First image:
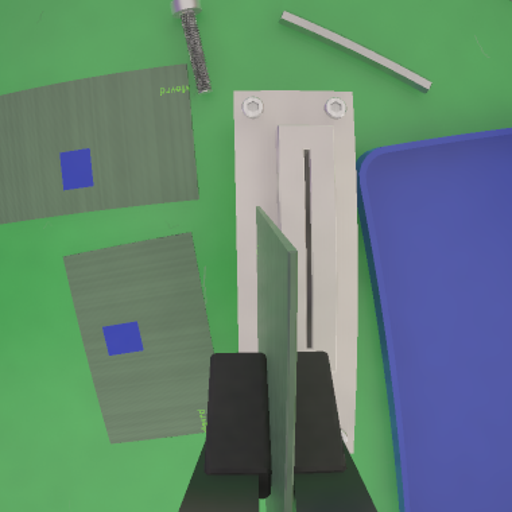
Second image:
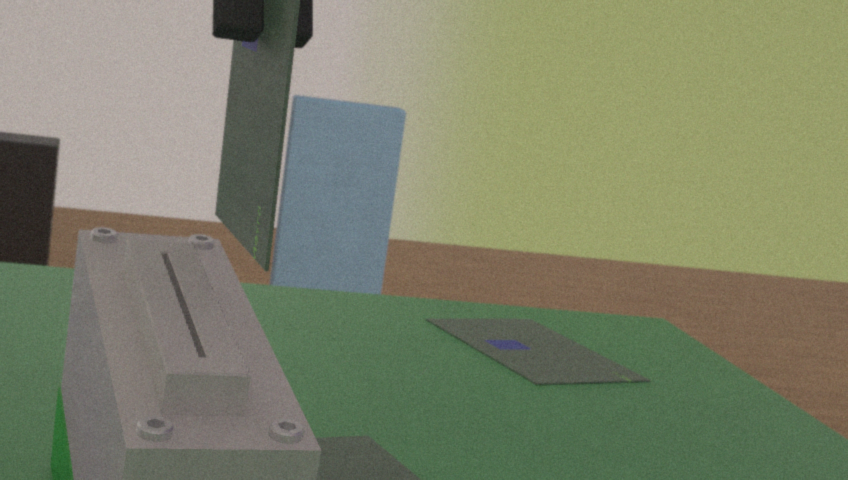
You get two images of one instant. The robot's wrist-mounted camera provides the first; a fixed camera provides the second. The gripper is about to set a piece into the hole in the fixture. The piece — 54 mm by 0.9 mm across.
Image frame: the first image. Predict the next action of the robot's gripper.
Tilt the piece's tail end 8° up in the image, pivoting on its leading end. Move the piece 13.6 mm right and 16.3 mm up in the image. Then slide it straight in.
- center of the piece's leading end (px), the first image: (259, 311)
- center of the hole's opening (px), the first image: (308, 248)
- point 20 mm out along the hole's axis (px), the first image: (319, 248)
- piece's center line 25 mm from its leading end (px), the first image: (263, 340)
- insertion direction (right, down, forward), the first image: [0.03, -0.13, 0.99]
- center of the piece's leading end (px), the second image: (239, 241)
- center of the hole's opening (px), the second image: (182, 299)
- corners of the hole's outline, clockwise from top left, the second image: (162, 253), (168, 253), (206, 354), (198, 354)
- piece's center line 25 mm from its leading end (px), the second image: (251, 128)
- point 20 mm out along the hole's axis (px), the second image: (195, 208)
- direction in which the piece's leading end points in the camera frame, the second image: [-0.13, 0.97, 0.19]
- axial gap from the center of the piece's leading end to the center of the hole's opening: 7.9 mm
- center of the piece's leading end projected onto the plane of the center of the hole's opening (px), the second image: (234, 274)
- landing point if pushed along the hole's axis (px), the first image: (258, 308)
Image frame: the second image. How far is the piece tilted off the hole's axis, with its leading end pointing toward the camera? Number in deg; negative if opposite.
+7
